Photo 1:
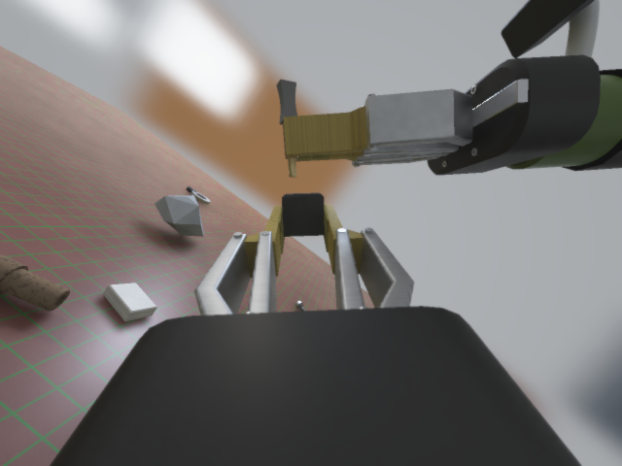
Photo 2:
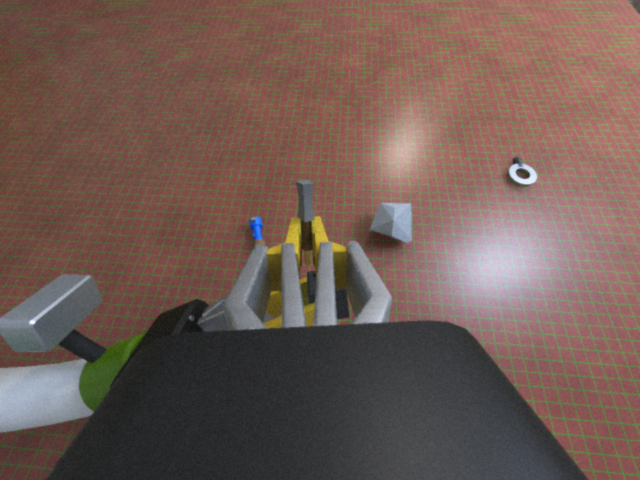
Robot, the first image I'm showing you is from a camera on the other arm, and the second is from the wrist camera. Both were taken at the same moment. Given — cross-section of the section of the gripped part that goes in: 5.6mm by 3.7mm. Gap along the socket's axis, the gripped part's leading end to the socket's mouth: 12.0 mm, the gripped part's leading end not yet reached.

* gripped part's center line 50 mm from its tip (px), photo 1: (287, 102)
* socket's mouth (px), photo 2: (315, 274)
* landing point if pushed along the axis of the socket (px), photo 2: (310, 275)
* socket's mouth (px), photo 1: (293, 194)
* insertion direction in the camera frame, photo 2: [0.14, 0.87, 0.48]
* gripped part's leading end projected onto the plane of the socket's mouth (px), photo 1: (293, 194)
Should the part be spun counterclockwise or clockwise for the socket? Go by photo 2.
Clockwise
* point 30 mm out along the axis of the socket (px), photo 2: (308, 241)
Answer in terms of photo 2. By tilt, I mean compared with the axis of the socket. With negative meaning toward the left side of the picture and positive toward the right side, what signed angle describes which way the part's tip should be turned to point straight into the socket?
+8°
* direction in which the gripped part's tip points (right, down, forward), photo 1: [0.07, 0.99, 0.09]
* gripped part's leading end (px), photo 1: (293, 176)
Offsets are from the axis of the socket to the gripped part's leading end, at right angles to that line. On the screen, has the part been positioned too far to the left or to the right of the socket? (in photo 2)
It has been positioned too far to the left.
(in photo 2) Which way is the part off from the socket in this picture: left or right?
left
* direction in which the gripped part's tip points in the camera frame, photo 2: [0.01, 0.90, 0.44]
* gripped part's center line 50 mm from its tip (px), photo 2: (305, 199)
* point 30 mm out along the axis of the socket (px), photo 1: (291, 150)
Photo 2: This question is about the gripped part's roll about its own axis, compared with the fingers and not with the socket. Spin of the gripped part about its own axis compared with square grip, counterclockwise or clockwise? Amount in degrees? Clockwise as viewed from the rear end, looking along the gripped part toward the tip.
Can't tell exactly from this view: probably between 2 deg counterclockwise and 35 deg counterclockwise. I'd look again from closer, or from another side.
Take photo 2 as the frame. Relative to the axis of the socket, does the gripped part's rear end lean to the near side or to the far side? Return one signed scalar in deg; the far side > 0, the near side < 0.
1
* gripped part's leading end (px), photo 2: (307, 263)
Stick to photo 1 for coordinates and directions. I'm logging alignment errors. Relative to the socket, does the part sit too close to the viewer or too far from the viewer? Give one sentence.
It sits too close to the viewer.
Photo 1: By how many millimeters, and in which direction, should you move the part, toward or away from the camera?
4.1 mm away from the camera
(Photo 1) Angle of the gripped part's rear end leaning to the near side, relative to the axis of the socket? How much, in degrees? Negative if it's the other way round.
-8
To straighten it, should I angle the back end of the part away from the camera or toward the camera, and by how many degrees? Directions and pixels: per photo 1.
Toward the camera, 8 degrees
